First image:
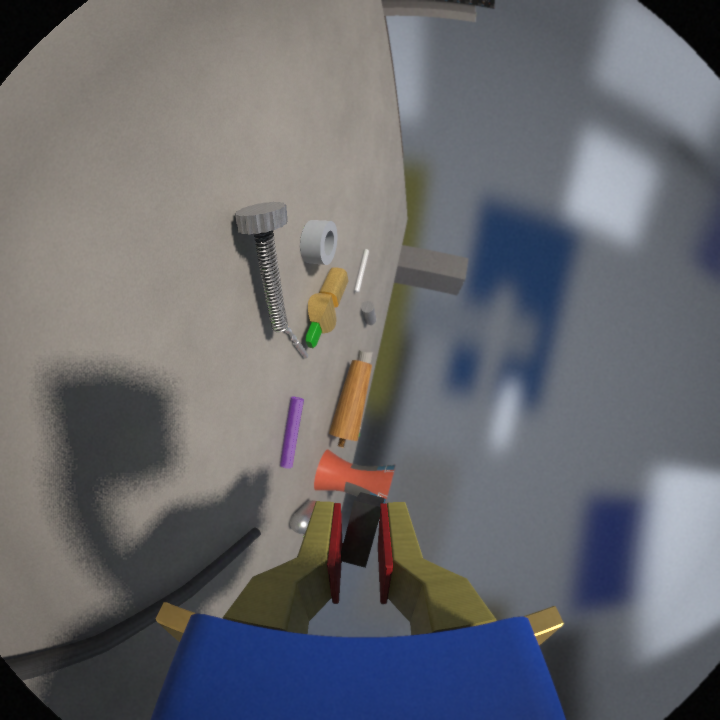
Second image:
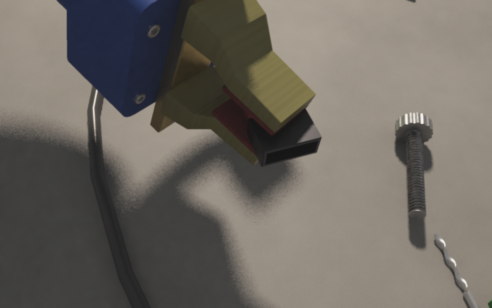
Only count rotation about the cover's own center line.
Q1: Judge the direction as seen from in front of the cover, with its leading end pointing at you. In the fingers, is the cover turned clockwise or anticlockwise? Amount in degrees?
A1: Anticlockwise, 13 degrees
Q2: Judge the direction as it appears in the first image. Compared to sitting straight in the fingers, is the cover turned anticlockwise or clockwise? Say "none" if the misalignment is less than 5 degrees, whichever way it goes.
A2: Clockwise
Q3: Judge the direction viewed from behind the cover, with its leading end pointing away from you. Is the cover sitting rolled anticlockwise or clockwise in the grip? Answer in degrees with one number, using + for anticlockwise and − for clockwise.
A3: -13
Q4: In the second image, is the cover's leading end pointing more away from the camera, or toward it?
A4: Toward
